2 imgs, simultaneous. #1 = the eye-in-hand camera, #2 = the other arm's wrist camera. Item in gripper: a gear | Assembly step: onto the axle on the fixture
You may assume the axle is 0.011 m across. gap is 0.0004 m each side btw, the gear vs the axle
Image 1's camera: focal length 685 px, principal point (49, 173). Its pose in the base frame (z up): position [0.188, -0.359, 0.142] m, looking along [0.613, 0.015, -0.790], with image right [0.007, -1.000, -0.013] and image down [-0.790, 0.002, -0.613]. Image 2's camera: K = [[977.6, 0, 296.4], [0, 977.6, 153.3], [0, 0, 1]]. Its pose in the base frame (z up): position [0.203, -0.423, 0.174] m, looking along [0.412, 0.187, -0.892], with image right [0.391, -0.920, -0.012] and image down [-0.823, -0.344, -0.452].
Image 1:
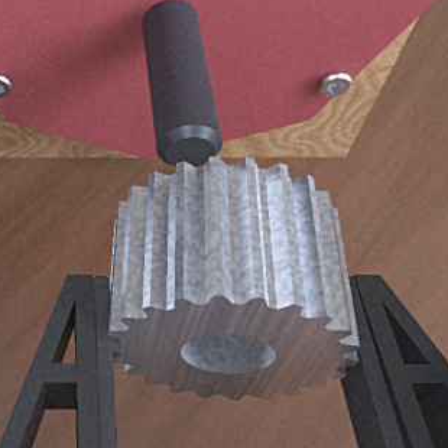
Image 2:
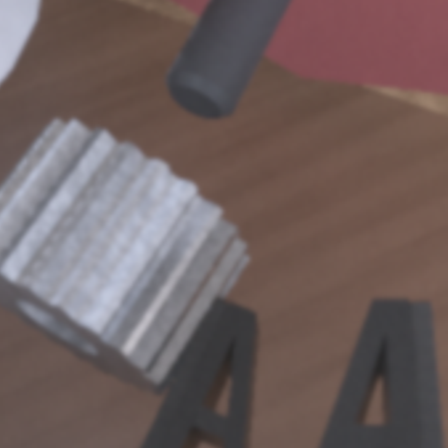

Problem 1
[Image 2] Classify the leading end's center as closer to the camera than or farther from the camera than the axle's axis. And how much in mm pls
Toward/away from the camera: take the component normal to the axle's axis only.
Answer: closer, 5.1 mm
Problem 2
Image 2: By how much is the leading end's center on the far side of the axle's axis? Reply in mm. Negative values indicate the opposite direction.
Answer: -5.1
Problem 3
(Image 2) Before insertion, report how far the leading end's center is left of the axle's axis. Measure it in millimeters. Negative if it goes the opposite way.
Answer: -0.3
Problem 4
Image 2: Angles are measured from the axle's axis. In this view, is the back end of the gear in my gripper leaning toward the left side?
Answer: Yes
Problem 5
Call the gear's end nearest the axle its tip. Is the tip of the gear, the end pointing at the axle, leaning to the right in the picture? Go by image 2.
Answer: Yes
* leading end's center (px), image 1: (222, 224)
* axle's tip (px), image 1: (190, 153)
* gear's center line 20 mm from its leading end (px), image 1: (227, 354)
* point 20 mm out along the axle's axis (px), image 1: (206, 257)
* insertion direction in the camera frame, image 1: [0.01, -0.79, 0.61]
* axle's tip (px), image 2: (195, 102)
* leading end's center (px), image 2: (146, 196)
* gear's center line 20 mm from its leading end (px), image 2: (56, 326)
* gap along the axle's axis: 17.4 mm
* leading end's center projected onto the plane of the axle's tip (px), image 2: (204, 90)
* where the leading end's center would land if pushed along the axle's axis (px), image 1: (206, 134)
